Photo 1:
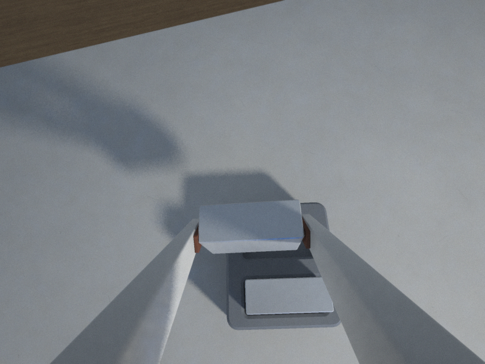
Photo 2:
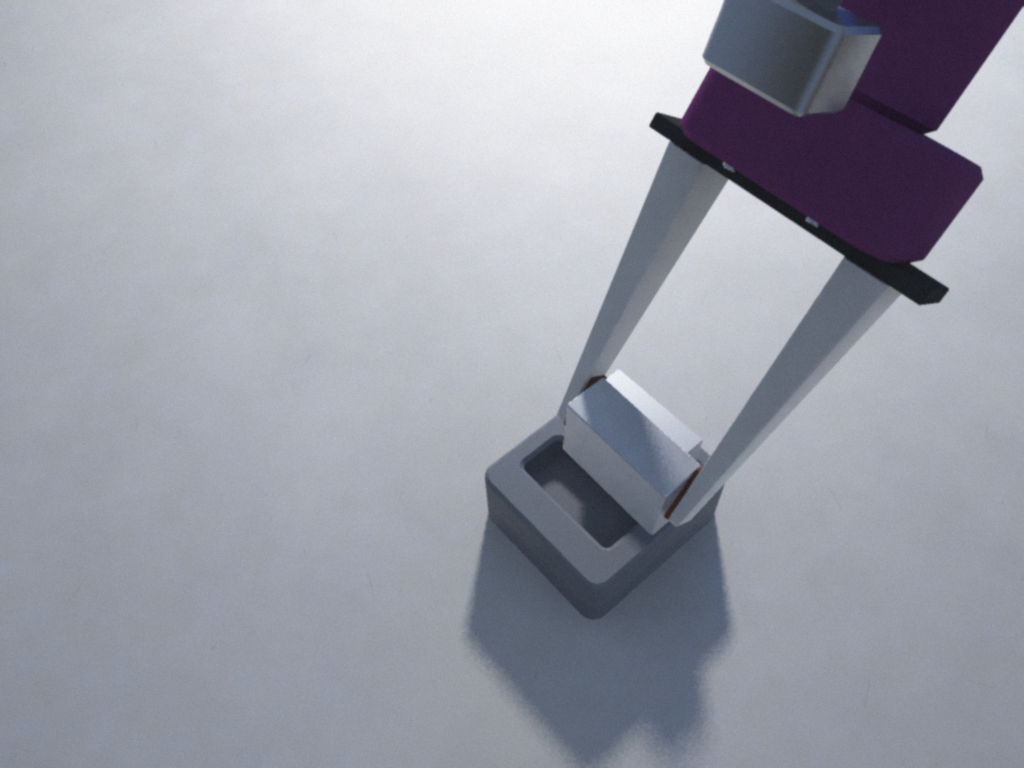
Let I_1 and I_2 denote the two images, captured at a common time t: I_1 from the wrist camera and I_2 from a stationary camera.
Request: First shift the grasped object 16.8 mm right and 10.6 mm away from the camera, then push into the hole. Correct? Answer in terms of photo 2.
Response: No. That move goes the wrong way. Swing the grasped object's tail end 2° left and 2° away from the camera, pivoting on its lower end. Shift the grasped object 16.8 mm left and 10.6 mm away from the camera. Then slide it straight in.

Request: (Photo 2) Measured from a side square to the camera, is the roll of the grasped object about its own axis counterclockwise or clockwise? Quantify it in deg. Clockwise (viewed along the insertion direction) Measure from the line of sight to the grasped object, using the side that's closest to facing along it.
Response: clockwise, 33°
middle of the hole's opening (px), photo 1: (279,240)
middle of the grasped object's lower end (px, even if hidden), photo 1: (253,235)
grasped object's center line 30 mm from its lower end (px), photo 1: (250,223)
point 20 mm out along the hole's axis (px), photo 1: (282,235)
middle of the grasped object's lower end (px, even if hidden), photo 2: (622,476)
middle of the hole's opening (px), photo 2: (581,490)
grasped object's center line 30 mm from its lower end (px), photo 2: (631,441)
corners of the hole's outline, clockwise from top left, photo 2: (521,465), (558,436), (644,516), (606,548)
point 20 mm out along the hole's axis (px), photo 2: (583,468)
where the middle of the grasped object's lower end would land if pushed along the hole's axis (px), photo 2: (616,515)
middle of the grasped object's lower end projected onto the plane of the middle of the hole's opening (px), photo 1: (253,245)
